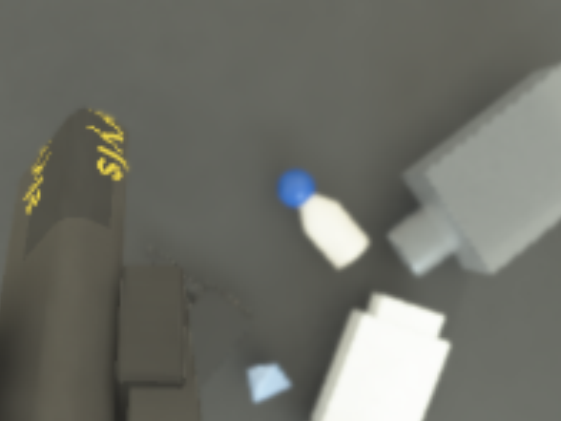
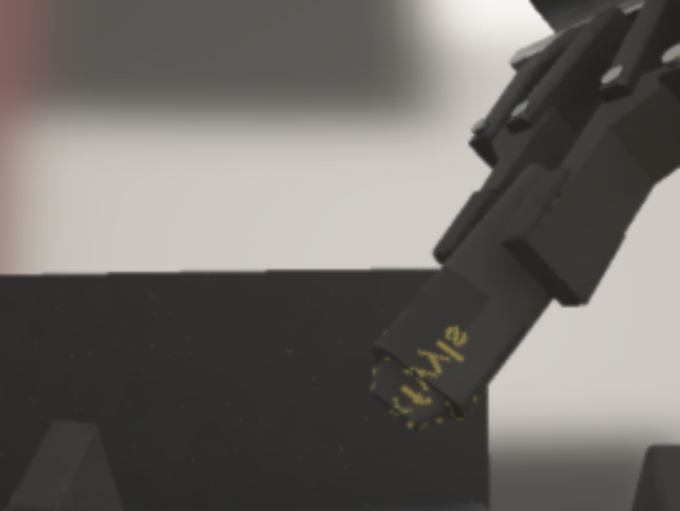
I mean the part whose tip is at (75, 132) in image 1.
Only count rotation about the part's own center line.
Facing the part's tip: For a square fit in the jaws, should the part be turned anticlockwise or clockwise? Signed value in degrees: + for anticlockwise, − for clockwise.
-31.7
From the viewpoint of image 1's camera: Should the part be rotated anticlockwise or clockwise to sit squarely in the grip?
Anticlockwise
